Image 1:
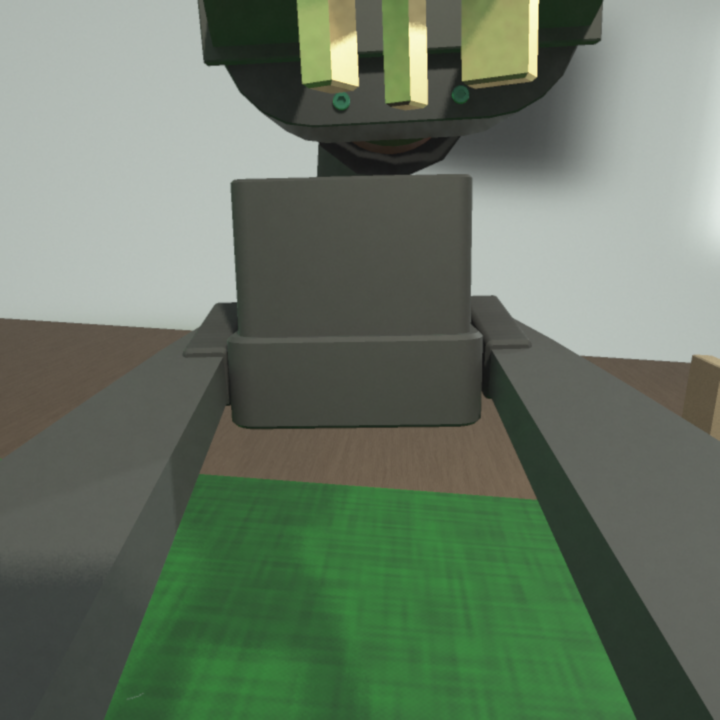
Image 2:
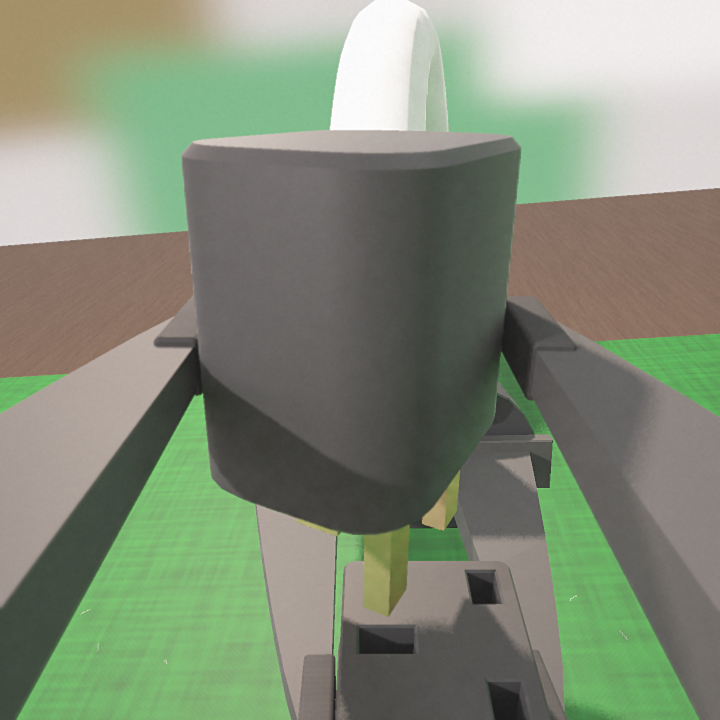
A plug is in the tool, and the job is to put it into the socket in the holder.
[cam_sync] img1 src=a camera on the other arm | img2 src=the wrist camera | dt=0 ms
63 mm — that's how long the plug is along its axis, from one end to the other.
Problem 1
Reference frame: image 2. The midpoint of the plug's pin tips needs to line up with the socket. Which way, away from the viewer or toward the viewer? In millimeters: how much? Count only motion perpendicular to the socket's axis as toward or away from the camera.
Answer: 10.4 mm toward
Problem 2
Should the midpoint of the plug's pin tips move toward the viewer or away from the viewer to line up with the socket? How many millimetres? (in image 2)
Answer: 10.4 mm toward
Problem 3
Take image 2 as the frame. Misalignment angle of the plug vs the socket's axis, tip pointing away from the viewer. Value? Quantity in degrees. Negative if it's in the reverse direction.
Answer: -3
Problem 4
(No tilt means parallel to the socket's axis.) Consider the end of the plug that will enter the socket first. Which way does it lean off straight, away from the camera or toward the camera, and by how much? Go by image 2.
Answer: Toward the camera, 3°
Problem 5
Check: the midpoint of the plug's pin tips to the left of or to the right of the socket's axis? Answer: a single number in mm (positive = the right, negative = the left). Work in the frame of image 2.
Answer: -11.9
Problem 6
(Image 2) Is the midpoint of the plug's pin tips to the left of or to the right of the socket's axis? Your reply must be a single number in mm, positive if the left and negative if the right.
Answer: 11.9
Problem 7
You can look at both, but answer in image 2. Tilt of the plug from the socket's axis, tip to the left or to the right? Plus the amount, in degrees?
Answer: 1° left
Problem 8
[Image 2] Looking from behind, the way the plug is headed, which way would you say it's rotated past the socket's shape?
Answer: Clockwise.
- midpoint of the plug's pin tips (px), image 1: (440, 91)
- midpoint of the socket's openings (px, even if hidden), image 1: (354, 186)
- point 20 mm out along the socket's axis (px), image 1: (351, 39)
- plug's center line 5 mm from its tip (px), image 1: (440, 47)
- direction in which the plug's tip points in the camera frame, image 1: [0.05, 0.97, 0.24]
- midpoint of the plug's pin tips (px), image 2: (361, 538)
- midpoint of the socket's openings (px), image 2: (434, 638)
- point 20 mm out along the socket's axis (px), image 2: (439, 539)
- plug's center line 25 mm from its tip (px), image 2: (363, 403)
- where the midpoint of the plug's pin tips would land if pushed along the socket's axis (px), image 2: (362, 586)
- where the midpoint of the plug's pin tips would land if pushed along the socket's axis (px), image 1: (440, 178)
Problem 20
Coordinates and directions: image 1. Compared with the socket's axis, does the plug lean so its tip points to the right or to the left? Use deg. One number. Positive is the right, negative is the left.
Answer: 1
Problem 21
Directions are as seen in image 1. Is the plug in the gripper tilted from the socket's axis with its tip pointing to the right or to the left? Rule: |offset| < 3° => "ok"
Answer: ok
